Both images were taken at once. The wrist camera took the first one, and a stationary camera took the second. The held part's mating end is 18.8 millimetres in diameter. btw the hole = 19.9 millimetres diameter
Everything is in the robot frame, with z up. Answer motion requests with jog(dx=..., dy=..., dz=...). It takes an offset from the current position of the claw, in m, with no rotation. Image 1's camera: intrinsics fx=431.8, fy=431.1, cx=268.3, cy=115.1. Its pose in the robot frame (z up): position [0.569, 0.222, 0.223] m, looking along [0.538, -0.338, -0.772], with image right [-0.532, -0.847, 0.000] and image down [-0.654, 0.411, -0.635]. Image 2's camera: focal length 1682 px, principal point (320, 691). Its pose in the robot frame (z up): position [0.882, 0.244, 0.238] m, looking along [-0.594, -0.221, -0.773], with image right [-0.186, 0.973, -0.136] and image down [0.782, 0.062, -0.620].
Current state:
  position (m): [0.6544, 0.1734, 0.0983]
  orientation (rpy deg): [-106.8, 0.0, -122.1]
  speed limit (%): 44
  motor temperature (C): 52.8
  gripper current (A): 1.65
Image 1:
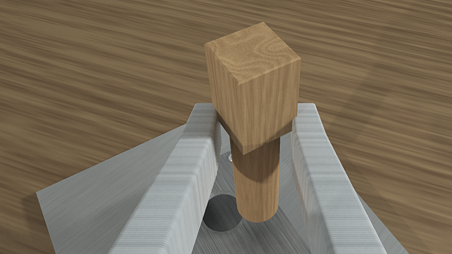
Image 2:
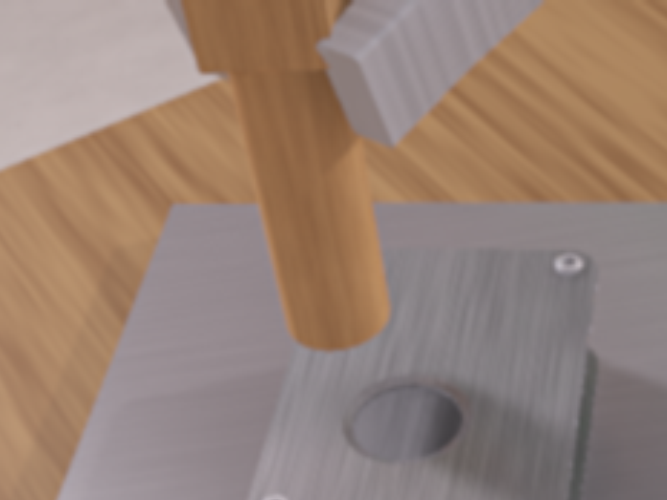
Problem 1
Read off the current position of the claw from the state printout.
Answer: [0.6544, 0.1734, 0.0983]

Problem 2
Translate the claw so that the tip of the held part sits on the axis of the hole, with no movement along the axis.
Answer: jog(dx=0.0116, dy=0.0130, dz=0.0000)
